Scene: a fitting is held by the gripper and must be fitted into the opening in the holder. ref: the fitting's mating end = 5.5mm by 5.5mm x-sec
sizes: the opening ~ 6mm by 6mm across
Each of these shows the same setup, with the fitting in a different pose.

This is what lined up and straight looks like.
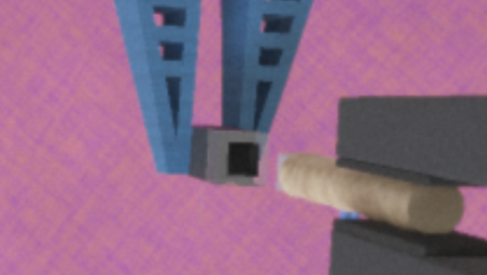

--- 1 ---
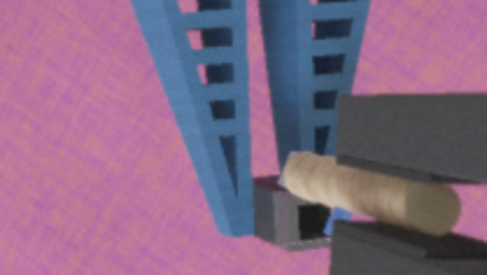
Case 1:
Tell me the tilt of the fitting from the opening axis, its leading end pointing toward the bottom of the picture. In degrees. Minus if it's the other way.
1
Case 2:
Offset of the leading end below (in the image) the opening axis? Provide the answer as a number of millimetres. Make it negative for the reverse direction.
-6.5

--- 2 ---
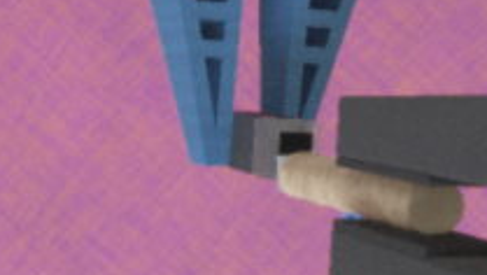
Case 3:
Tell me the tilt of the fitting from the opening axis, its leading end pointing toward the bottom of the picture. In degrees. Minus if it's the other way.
1
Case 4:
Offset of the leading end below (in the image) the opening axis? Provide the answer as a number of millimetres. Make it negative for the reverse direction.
3.4

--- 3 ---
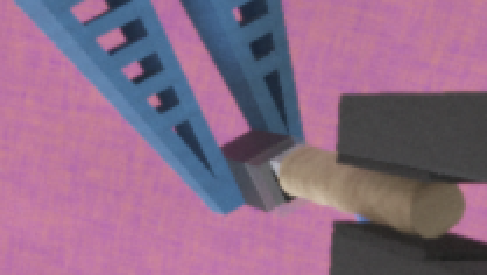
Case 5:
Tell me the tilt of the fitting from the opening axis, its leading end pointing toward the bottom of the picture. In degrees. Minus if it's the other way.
-1
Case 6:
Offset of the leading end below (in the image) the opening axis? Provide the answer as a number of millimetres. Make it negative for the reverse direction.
-1.6

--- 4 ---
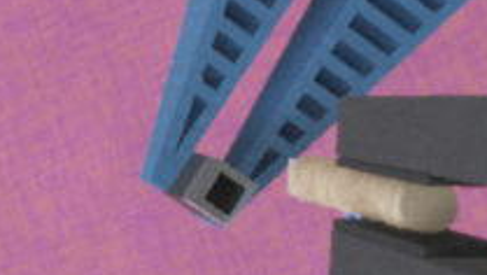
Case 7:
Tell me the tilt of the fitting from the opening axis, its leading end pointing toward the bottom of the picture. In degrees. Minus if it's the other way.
0
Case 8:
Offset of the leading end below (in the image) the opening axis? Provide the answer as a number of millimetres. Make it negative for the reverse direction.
-6.6

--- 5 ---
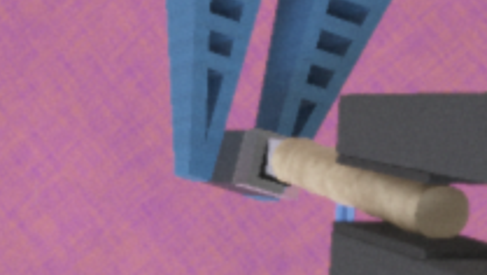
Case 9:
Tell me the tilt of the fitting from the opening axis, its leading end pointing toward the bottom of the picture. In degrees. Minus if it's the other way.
-8
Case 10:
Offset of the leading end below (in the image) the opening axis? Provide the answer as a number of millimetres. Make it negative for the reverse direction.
-1.4

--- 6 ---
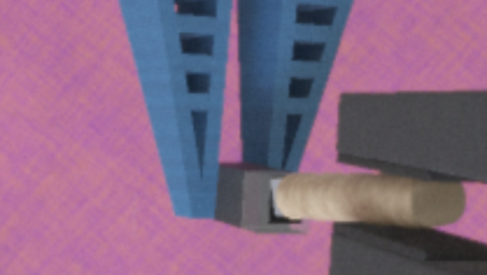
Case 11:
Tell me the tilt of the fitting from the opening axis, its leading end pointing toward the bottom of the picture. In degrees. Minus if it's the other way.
5
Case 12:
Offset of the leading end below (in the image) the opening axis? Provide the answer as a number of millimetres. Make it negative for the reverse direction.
-1.6
